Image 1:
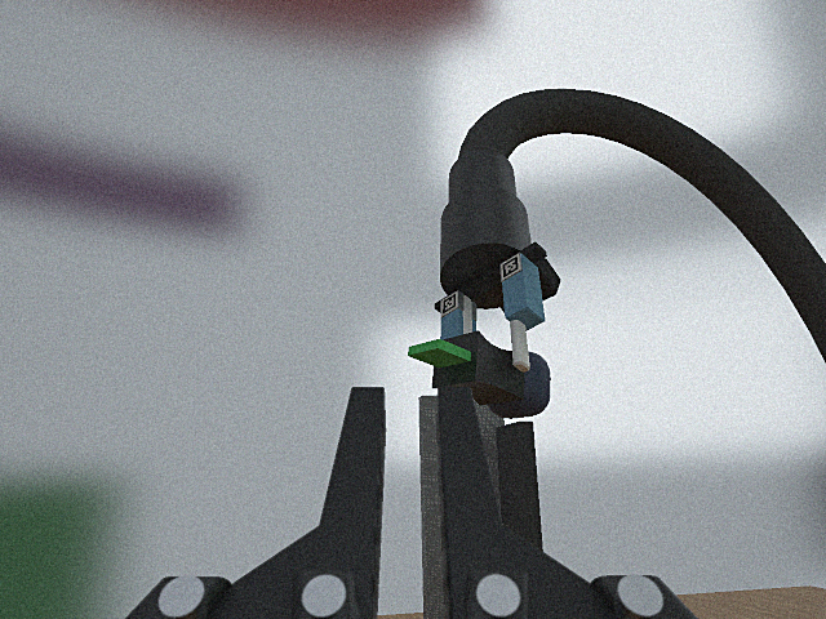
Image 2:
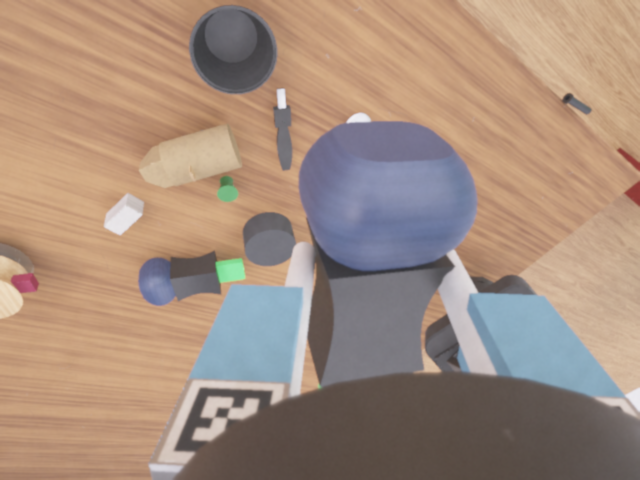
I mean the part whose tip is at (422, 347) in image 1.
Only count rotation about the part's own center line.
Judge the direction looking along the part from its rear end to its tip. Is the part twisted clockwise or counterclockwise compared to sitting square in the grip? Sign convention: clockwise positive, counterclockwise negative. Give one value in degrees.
-16
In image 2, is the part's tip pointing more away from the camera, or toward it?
away
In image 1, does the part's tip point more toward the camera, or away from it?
toward
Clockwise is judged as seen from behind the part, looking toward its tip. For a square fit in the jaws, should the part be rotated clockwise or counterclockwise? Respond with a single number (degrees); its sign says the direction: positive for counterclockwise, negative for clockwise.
-16
